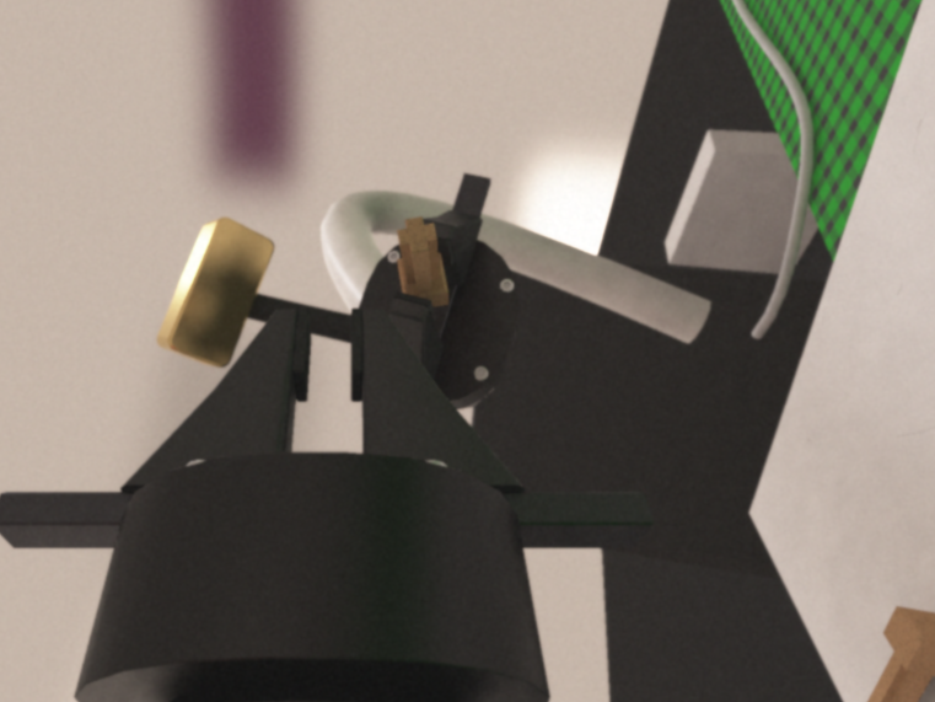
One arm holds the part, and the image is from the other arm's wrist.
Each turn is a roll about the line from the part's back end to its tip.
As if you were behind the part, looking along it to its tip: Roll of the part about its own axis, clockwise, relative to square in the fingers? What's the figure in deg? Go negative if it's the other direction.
27

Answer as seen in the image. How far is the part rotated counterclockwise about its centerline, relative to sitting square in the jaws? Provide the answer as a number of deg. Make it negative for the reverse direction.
27

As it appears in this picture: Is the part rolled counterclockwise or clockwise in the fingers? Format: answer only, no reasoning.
counterclockwise
